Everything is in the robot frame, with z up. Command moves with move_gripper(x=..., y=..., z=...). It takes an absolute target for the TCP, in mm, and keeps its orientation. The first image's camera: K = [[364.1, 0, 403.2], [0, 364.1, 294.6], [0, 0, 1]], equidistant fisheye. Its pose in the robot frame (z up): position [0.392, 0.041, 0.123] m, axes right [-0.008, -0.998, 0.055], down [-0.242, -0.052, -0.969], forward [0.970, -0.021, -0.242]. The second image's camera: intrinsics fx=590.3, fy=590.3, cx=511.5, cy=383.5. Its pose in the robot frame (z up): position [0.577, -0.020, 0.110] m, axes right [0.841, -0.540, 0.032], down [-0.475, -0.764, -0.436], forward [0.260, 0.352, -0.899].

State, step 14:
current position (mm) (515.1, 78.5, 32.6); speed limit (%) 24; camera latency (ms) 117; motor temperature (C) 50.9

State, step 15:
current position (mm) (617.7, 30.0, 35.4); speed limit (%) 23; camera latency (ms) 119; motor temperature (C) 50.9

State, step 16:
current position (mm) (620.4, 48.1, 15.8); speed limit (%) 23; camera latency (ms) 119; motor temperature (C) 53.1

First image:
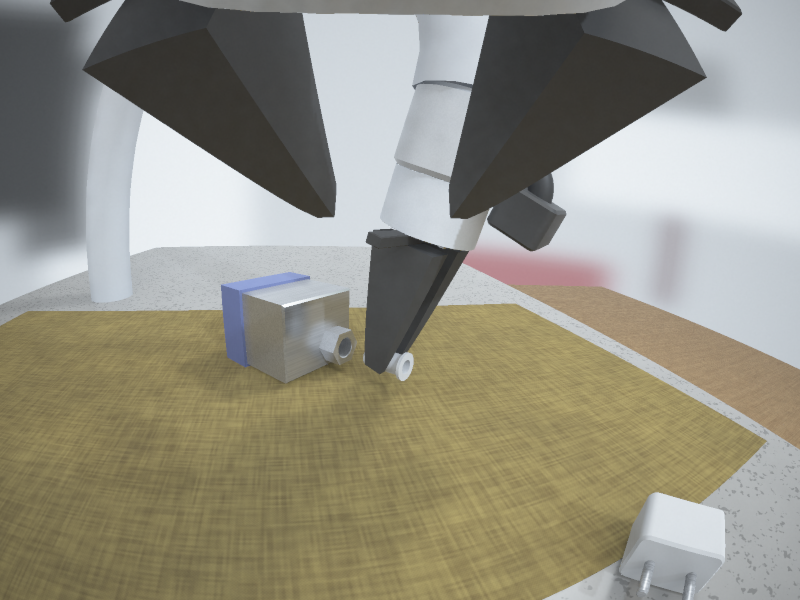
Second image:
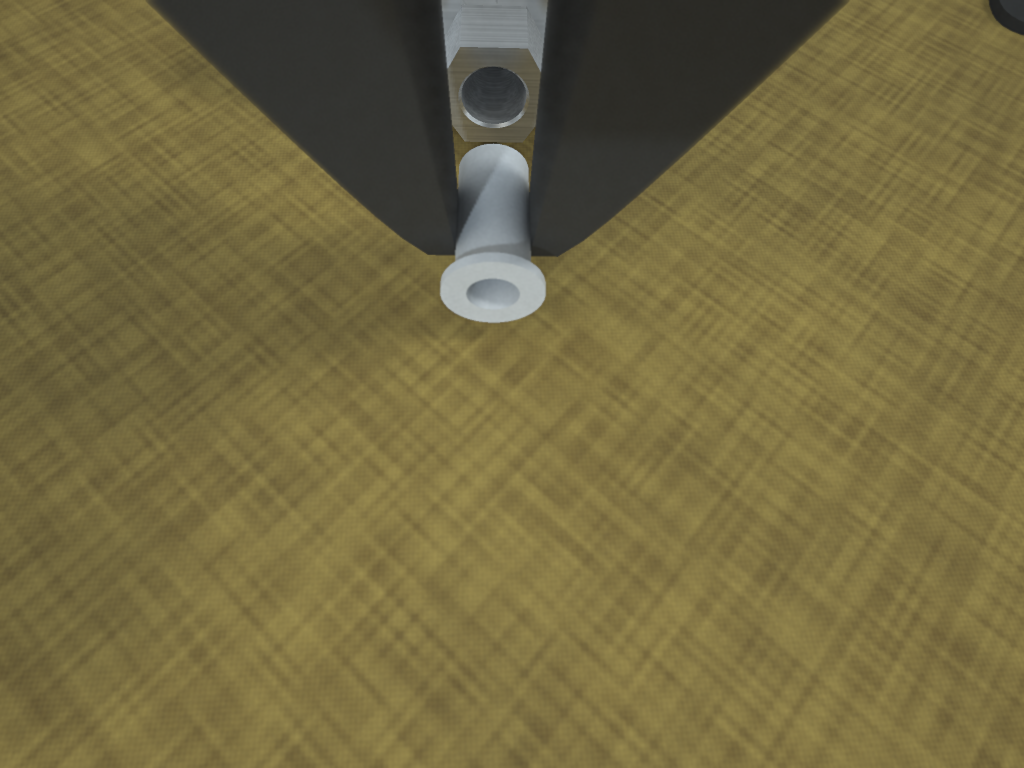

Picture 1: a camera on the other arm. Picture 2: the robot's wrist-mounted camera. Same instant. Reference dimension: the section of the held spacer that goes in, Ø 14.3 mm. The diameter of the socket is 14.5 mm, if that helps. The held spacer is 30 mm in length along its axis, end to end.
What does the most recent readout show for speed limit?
23%
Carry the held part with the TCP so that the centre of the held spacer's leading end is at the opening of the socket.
move_gripper(x=632.0, y=66.6, z=15.8)
